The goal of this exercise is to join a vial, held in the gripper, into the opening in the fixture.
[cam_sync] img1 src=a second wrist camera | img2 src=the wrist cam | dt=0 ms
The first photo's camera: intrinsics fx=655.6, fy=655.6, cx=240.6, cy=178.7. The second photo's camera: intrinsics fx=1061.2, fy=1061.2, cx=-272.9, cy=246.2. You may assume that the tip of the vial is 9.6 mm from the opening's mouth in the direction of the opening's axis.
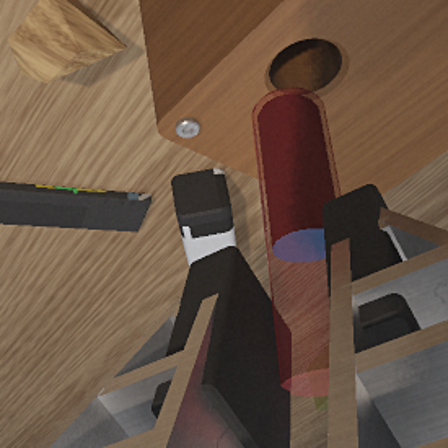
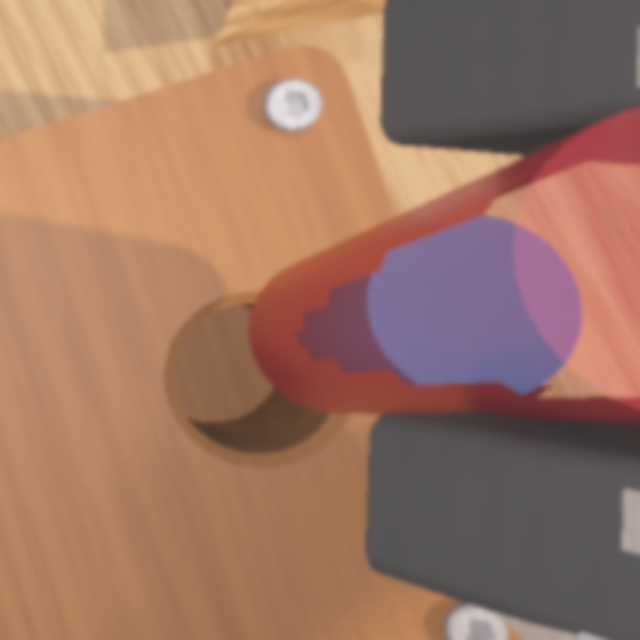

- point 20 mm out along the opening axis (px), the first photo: (334, 149)
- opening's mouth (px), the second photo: (257, 379)

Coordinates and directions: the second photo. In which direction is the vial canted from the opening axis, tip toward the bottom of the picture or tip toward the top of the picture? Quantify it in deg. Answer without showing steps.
down, 7°

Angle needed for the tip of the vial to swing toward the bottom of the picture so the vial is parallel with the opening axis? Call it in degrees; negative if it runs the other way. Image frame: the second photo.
-7
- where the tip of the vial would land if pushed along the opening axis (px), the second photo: (299, 328)
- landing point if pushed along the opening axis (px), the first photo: (276, 73)
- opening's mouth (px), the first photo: (307, 72)

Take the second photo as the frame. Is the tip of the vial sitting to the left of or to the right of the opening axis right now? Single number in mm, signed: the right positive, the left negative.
4

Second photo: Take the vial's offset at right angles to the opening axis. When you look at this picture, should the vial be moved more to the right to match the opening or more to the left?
left
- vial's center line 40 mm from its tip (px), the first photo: (318, 315)
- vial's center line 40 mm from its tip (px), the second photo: (574, 285)
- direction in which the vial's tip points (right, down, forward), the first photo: [-0.08, -0.83, 0.56]
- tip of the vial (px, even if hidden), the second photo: (330, 334)
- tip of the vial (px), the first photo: (287, 109)
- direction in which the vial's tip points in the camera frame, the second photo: [0.24, 0.14, 0.96]

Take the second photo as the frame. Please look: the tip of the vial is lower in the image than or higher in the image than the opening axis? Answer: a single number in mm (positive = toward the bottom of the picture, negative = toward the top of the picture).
-5

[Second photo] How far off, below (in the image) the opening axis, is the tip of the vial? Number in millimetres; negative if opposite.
-5
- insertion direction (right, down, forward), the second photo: [0.24, 0.02, 0.97]
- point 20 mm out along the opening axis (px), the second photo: (320, 407)

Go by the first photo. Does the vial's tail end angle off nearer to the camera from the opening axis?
no
